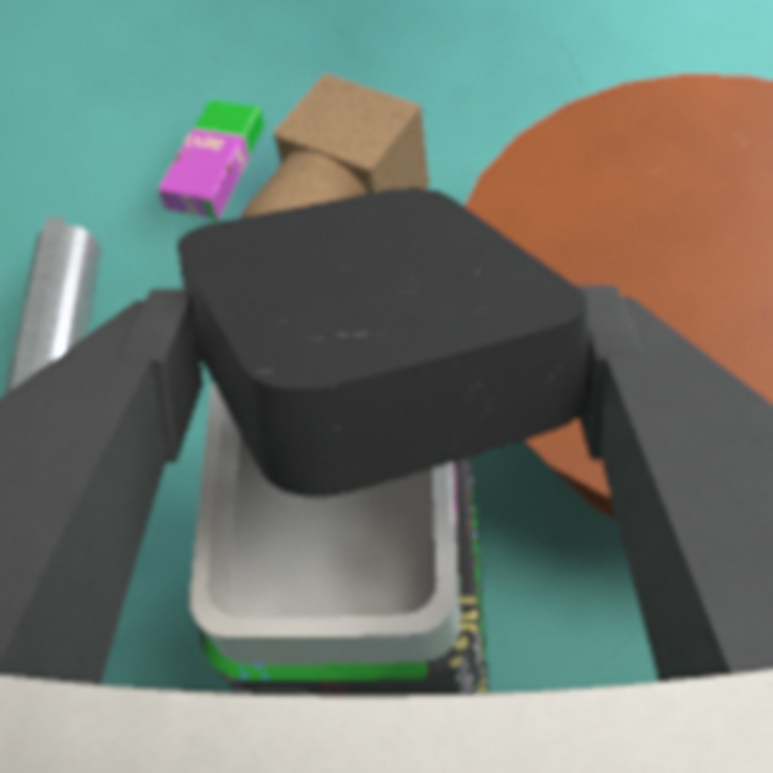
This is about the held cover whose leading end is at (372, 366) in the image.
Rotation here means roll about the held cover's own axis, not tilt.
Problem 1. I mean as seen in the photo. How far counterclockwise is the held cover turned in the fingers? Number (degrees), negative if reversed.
23

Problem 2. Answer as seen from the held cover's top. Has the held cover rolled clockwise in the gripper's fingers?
no

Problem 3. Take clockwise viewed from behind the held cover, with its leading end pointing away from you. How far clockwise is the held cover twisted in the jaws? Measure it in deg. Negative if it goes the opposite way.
-23
